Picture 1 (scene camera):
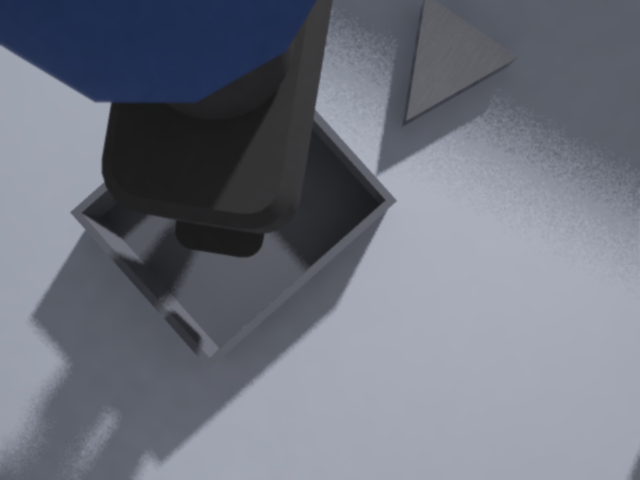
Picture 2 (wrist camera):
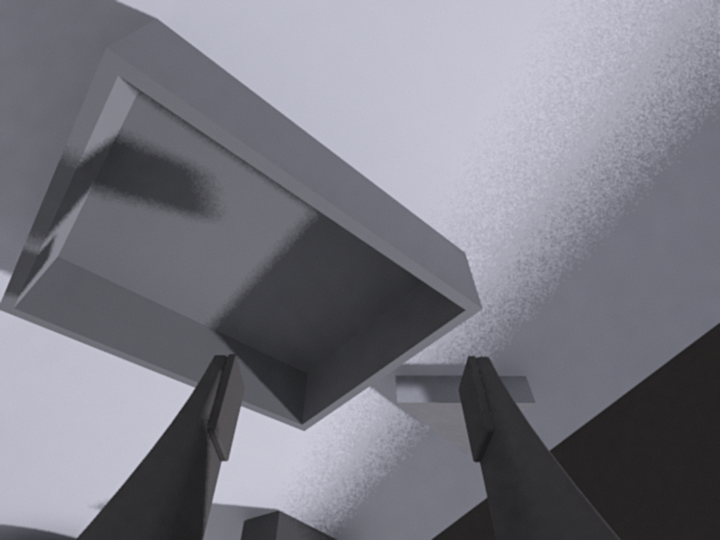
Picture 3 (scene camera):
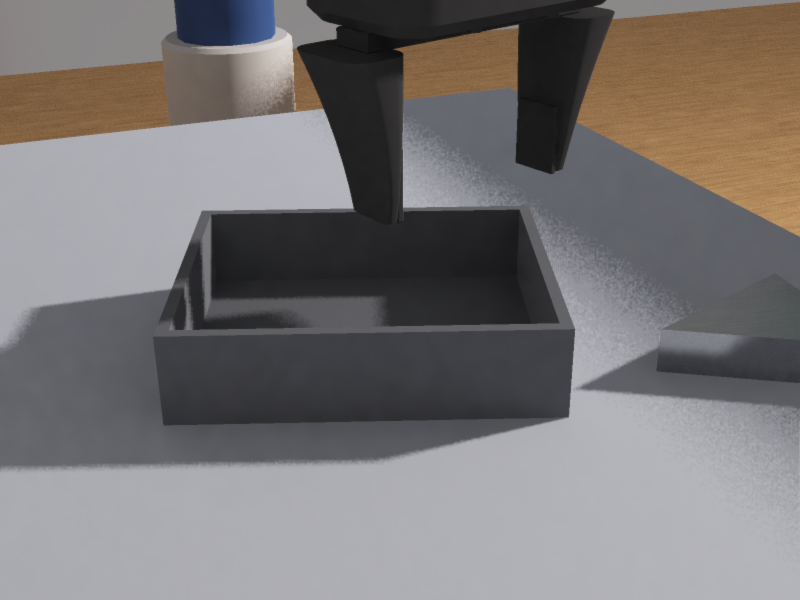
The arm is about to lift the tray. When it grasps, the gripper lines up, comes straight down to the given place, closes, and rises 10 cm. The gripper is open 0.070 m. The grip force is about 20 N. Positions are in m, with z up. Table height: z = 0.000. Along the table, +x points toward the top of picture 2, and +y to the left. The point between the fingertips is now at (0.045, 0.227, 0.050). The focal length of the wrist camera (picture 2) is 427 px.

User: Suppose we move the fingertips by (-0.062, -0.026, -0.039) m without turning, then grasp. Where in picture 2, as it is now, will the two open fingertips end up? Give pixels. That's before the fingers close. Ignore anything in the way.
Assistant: (334, 382) and (479, 382)

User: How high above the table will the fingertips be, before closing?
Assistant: 0.011 m

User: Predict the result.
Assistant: A finger hits the tray on the way in.
